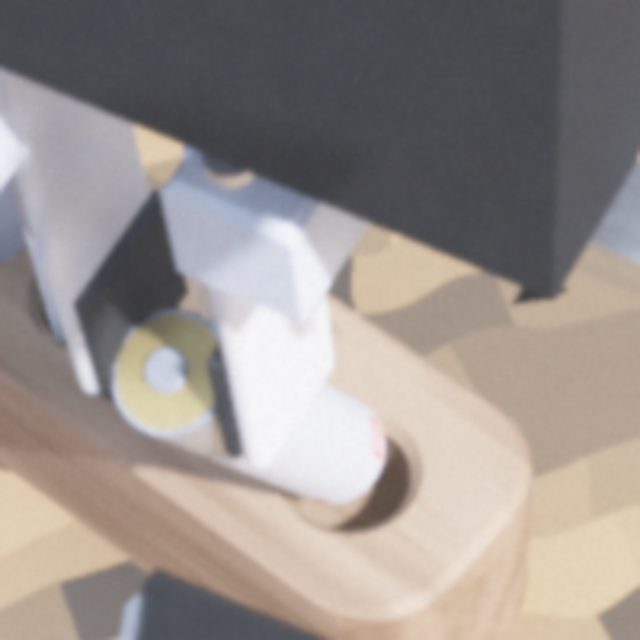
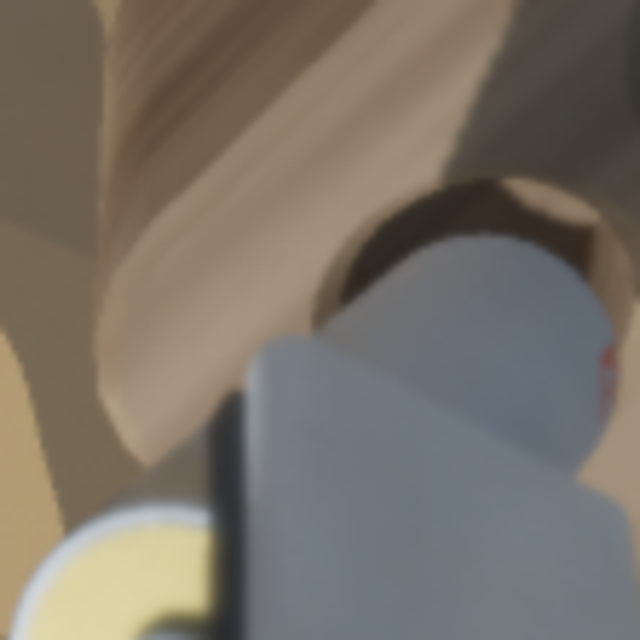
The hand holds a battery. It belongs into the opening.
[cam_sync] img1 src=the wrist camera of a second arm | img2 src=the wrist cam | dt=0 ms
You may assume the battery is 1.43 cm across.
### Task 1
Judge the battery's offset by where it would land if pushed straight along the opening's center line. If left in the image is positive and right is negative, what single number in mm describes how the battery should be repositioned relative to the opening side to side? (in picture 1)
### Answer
-1.8 mm

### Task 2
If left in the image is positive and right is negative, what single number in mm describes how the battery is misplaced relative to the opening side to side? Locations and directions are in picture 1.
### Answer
+1.8 mm

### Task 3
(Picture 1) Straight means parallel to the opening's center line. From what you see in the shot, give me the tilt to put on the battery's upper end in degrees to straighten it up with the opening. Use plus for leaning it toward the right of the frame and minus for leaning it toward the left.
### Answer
19.6°

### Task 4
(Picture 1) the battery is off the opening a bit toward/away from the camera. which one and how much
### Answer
toward, 0.7 mm

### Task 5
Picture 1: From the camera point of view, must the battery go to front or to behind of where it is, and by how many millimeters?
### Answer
To behind, 0.7 mm

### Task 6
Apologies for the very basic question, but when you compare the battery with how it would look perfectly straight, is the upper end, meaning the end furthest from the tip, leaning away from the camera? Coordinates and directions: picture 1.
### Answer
No

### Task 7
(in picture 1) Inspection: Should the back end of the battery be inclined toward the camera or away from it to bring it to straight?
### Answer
The back end should be inclined 18.9° away from the camera.

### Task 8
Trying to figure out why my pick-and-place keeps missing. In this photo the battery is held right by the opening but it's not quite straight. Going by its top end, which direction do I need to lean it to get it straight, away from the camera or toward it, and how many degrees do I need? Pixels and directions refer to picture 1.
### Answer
Away from the camera, 18.9°
